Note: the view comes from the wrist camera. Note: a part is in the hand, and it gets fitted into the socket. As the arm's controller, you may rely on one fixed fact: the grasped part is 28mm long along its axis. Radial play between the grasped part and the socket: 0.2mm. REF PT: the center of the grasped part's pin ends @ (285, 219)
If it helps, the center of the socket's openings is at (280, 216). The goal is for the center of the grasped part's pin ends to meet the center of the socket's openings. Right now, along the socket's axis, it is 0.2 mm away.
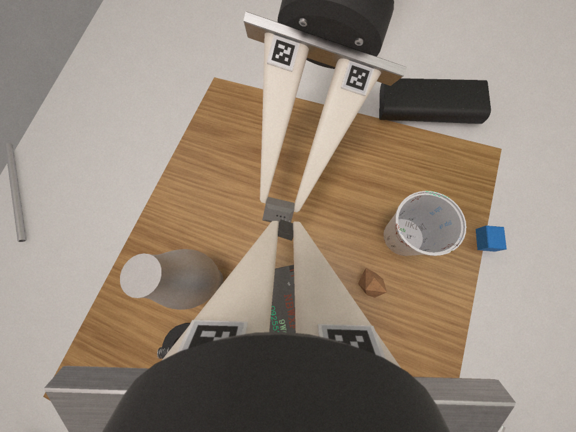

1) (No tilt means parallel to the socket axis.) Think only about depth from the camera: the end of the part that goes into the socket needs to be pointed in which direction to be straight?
Toward the camera
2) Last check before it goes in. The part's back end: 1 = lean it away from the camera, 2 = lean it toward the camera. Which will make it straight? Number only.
1
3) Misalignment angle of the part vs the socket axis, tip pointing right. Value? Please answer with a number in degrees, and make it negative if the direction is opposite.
-1.2
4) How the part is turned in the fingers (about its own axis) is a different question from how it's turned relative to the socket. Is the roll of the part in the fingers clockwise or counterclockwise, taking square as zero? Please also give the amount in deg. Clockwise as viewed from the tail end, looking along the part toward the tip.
Hard to tell from this view: probably between 37.0° clockwise and 8.0° clockwise. I'd look again from closer, or from another side.
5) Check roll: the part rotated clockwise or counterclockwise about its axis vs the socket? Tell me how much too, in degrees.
Can't tell exactly from this view: somewhere between 14.0° clockwise and 15.0° counterclockwise. A closer look or another angle would help.
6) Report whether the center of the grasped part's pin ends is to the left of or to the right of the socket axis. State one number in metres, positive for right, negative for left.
+0.0036
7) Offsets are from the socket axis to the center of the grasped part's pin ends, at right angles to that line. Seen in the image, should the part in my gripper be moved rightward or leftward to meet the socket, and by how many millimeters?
Leftward, 3.6 mm
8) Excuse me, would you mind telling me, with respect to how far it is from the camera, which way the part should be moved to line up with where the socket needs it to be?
Nearer the camera
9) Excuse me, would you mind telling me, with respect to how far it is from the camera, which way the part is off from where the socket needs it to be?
Too far from the camera
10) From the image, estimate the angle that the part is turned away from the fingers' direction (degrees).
4.6°
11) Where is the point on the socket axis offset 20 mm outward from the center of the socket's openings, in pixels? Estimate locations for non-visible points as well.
(279, 229)
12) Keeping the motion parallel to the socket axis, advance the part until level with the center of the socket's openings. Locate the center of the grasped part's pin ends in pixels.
(285, 219)
